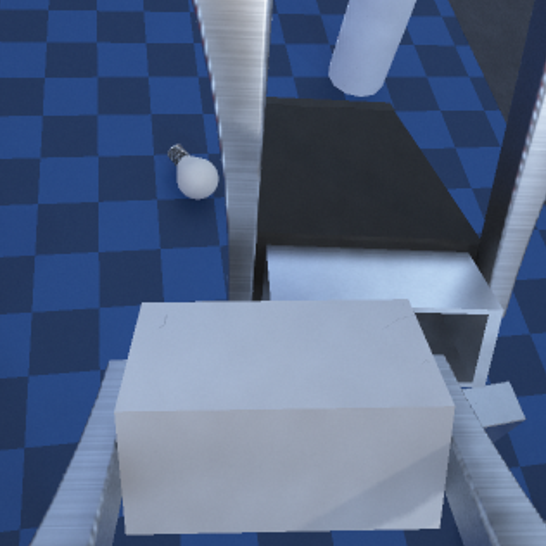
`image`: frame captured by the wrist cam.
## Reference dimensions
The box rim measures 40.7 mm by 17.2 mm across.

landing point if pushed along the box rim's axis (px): (274, 350)
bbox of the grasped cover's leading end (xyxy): [142, 298, 407, 406]
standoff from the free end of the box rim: 0.8 mm

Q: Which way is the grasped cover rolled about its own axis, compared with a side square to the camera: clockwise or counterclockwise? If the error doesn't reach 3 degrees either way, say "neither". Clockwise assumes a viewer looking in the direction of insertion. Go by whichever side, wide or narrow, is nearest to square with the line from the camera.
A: clockwise
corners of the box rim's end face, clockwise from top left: (270, 302), (503, 310), (484, 387), (264, 381)
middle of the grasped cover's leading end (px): (274, 353)
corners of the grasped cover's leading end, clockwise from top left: (142, 301), (407, 298), (398, 402), (149, 406)
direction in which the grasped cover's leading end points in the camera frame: [-0.02, -0.36, 0.93]

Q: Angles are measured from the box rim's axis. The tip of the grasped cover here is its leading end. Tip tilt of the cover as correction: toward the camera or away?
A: As correction, the tip should be tilted 3° toward the camera.

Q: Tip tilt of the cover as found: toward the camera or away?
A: As found, the tip is tilted 3° away from the camera.

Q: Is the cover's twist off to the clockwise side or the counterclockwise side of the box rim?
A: counterclockwise

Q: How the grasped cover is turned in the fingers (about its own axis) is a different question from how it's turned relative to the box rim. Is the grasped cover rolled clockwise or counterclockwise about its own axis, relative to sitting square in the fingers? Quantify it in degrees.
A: 0 degrees
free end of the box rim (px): (381, 346)
